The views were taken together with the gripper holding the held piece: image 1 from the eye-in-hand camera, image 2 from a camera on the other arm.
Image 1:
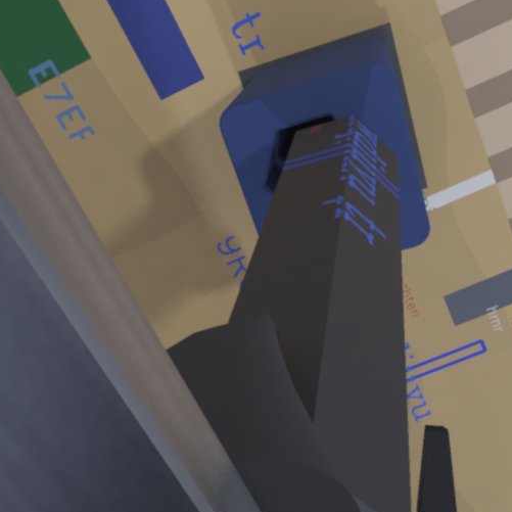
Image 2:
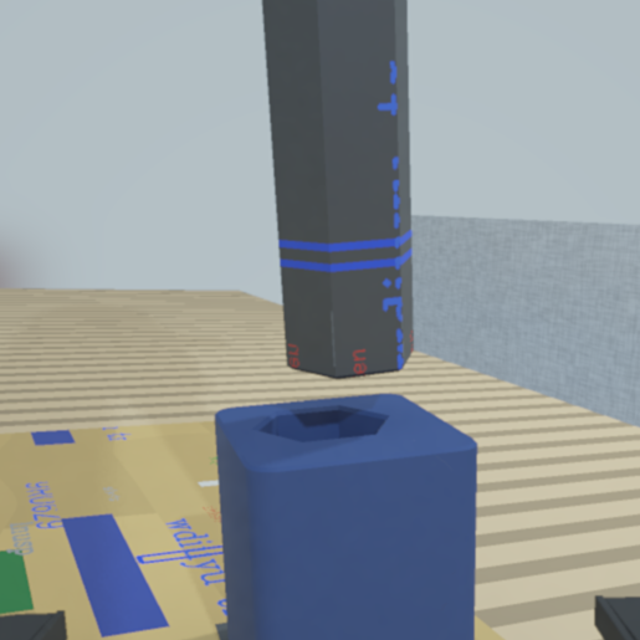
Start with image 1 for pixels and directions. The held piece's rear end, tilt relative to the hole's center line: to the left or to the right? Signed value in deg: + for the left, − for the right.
0
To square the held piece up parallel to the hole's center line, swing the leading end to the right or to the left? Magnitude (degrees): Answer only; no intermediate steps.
0 degrees
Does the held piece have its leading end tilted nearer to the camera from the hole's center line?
Yes
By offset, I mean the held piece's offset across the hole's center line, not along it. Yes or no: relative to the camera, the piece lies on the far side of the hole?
No
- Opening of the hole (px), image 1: x=316, y=170
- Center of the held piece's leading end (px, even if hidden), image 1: x=340, y=171
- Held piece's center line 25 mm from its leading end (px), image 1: x=334, y=205
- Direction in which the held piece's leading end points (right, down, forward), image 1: [0.07, -0.56, 0.82]
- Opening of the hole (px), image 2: x=322, y=422
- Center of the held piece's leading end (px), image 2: x=351, y=362
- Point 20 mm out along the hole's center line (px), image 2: x=320, y=343
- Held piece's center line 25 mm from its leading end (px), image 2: x=347, y=263
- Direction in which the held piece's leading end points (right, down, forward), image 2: [0.04, 0.95, 0.32]
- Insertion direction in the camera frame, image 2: [0.02, 0.97, 0.25]
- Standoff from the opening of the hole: 14 mm
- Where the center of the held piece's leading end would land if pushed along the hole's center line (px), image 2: x=353, y=417
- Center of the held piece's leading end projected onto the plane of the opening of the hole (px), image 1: x=341, y=158
